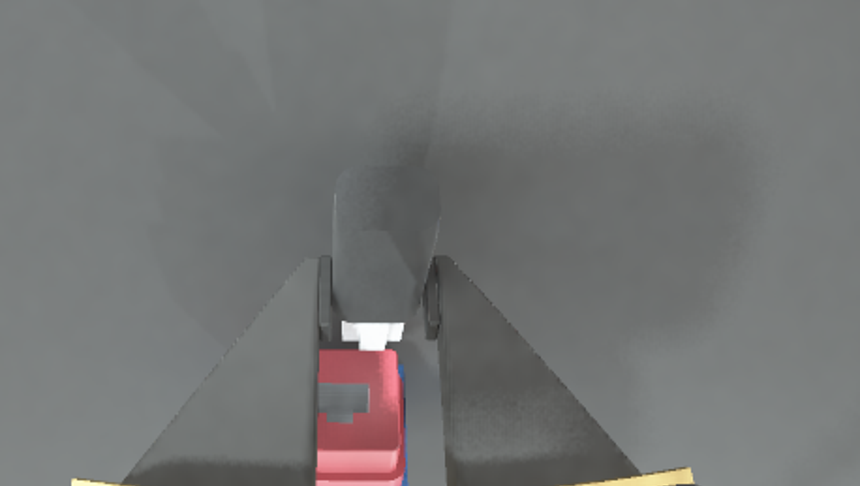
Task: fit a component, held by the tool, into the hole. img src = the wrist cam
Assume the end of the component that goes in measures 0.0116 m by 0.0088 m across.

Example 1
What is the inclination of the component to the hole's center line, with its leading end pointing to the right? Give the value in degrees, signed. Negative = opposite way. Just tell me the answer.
-1

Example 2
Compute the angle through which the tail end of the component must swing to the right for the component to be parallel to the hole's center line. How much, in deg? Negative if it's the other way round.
-1

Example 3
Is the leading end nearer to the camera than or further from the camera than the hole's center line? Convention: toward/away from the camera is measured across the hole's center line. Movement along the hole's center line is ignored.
further

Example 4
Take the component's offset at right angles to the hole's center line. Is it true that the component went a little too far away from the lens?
Yes

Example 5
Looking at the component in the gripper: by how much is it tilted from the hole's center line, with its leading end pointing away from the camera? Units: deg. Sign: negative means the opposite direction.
5

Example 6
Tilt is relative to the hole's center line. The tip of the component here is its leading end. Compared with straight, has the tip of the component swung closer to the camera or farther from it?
farther

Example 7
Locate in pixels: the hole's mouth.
(340, 398)

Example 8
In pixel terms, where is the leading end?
(371, 326)

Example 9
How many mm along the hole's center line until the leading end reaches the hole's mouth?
11.6 mm

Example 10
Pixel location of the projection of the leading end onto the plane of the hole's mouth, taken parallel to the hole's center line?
(369, 350)

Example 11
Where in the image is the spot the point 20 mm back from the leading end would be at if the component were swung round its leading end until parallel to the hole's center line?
(374, 275)

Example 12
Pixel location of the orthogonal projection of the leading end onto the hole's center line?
(339, 376)
